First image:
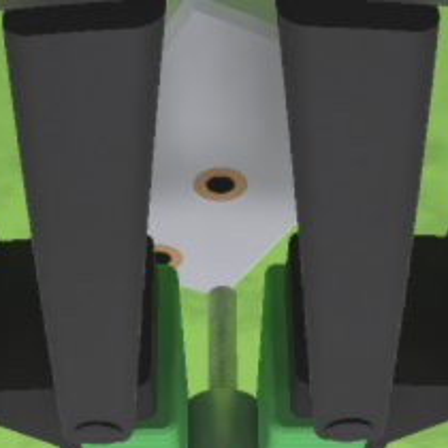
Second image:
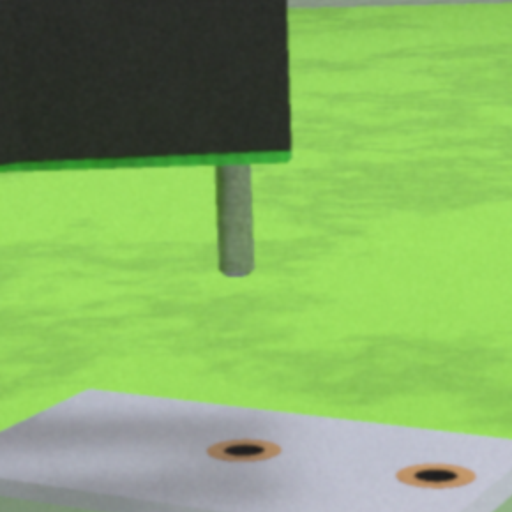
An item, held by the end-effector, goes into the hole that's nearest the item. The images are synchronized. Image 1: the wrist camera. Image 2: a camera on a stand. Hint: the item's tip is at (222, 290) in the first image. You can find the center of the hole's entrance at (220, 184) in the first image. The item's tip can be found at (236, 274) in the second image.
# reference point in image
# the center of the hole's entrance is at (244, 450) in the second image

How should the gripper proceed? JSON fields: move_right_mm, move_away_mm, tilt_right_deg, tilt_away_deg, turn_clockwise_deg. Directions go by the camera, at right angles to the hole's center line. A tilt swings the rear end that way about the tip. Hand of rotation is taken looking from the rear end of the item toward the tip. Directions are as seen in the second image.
{"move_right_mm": 0.1, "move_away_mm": 0.0, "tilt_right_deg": 0, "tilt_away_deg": 0, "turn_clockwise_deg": 0}
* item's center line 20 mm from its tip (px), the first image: (223, 417)
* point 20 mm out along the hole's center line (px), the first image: (221, 292)
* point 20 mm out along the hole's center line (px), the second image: (237, 272)
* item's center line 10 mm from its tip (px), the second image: (233, 184)
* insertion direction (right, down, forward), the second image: [0.05, 0.99, 0.10]
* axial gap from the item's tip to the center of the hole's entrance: 19.8 mm
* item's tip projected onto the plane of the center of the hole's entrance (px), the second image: (243, 450)
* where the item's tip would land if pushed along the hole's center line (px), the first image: (220, 184)
